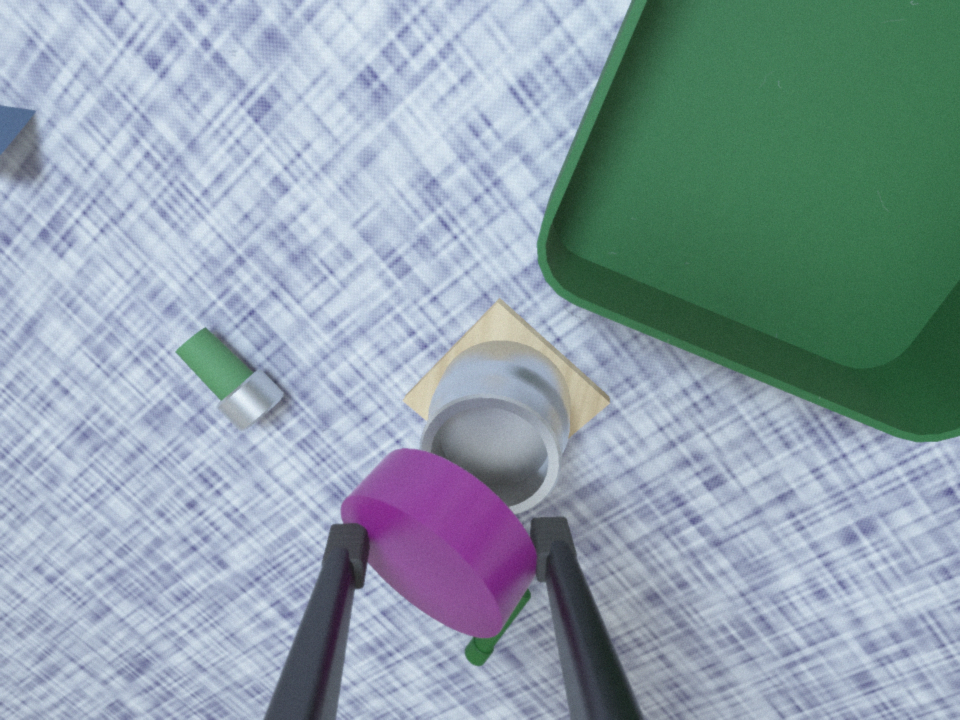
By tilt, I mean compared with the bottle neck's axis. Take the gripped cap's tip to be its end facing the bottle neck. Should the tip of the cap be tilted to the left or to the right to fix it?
The tip should be tilted to the left.
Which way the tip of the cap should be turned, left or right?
It should be turned to the left.
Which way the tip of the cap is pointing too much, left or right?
It points too much to the right.
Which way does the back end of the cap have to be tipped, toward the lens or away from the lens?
Toward the lens
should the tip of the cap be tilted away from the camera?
yes
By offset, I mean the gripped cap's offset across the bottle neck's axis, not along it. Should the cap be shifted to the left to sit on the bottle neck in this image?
No
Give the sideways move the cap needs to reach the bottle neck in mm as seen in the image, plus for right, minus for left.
+4.9 mm
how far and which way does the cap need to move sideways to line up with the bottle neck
4.9 mm right
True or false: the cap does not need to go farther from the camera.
False
